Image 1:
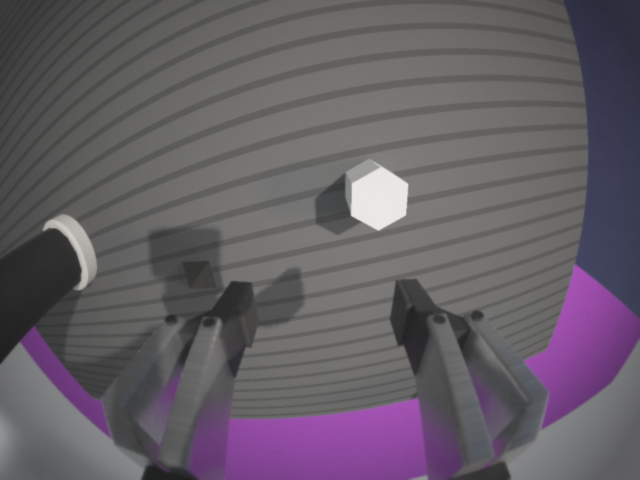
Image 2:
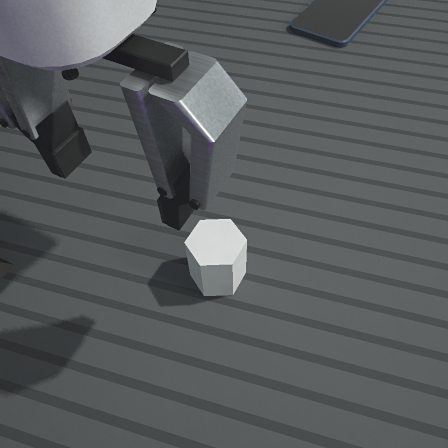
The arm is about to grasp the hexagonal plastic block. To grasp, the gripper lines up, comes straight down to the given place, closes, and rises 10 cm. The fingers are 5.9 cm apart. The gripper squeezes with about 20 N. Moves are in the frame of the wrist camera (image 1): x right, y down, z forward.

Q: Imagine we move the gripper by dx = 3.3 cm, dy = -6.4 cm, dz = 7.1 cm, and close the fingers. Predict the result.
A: It's held firmly, and lifts cleanly.

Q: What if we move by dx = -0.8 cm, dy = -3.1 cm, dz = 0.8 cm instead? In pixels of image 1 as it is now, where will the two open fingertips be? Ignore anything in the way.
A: (243, 231) and (372, 229)

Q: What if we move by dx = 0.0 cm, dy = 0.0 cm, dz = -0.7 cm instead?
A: (252, 306) and (396, 304)

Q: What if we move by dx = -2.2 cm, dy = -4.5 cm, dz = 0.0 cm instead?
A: (209, 199) and (342, 194)

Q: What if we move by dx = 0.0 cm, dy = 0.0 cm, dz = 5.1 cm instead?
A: (275, 283) and (370, 282)

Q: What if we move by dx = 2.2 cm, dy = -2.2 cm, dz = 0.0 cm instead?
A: (305, 252) and (439, 250)

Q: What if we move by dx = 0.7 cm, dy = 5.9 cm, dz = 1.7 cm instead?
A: (282, 397) and (389, 394)
